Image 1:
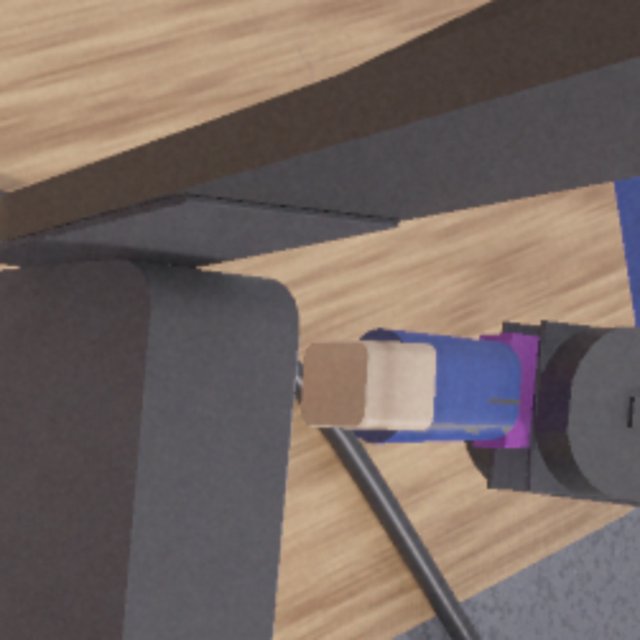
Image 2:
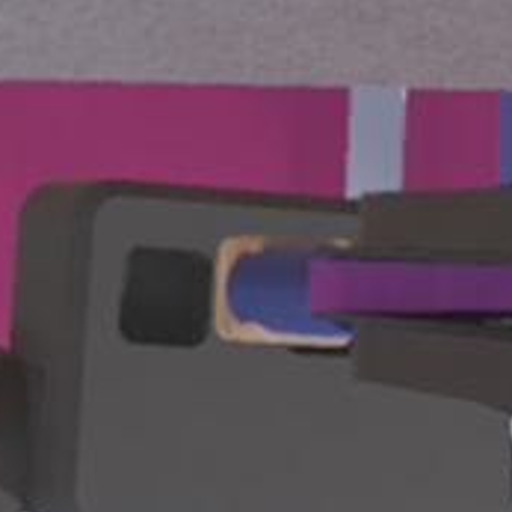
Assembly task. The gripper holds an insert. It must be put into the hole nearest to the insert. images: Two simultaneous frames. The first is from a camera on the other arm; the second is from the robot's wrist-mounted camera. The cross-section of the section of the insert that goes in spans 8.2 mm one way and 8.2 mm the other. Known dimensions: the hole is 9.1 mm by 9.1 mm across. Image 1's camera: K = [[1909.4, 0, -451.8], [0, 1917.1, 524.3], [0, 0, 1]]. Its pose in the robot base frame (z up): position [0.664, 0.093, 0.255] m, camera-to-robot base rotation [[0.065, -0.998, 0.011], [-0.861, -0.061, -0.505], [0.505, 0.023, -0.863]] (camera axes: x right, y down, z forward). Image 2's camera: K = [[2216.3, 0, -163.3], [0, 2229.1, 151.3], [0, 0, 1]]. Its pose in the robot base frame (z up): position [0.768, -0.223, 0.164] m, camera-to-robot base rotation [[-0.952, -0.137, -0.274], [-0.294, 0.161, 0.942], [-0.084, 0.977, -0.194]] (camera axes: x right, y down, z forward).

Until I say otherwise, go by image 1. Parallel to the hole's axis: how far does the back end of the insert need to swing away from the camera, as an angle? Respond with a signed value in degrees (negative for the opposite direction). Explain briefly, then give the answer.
Tip at x=333, y=384
20 mm back along its center line: x=485, y=390
If it were straight, that would be at x=490, y=399
The difference has a component of 6.1 px away from the camera
At about 8.36 px/mm, that's 6.1 / 8.36 = 0.7 mm
Its back end leans asin(0.7 / 20) = 2° that way, so its tip points toward the camera
=> -2
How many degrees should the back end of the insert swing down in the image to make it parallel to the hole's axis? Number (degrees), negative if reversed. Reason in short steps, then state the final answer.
Tip at x=333, y=384
20 mm back along its center line: x=485, y=390
If it were straight, that would be at x=490, y=399
The difference has a component of 9.1 px up in the image
At about 10.26 px/mm, that's 9.1 / 10.26 = 0.9 mm
Its back end leans asin(0.9 / 20) = 3° that way, so its tip points down in the image
=> +3
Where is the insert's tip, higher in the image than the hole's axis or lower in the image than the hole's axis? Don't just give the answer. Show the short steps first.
Tip at x=333, y=384, hole at x=120, y=395
Gap along the axis ≈ 25.7 mm
Pushed straight in, it lands at x=113, y=362
Its miss has a component of 32.3 px up in the image
Scale that way ≈ 11.33 px/mm
Offset = 32.3 / 11.33 = 2.9 mm
=> Higher
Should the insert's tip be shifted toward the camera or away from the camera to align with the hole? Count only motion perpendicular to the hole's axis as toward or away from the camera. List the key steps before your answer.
Image 1: tip at x=333, y=384, hole at x=120, y=395
Image 2: tip at x=261, y=290, hole at x=165, y=297
Let g be the gap along the axis, d the offset away from image 1's camera, and s the offset downward in image 1
s ≈ -2.9 mm
In image 1 it looks 19.1 mm out along the axis: 0.78 g - 0.62 d - 0.01 s = 19.1
In image 2 it looks -1.3 mm across the axis (down is positive): -1.0 d - 0.09 s = -1.3
Solving: g = 25.7 mm, d = 1.6 mm
=> Toward
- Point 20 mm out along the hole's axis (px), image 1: x=295, y=411
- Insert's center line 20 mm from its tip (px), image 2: x=374, y=291
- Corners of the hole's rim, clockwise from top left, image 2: x=123, y=244, x=213, y=251, x=207, y=349, x=117, y=343
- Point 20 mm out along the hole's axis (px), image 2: x=262, y=306
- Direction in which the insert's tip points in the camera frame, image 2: [-0.22, 0.06, 0.97]
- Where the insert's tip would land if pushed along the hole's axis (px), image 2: x=137, y=280
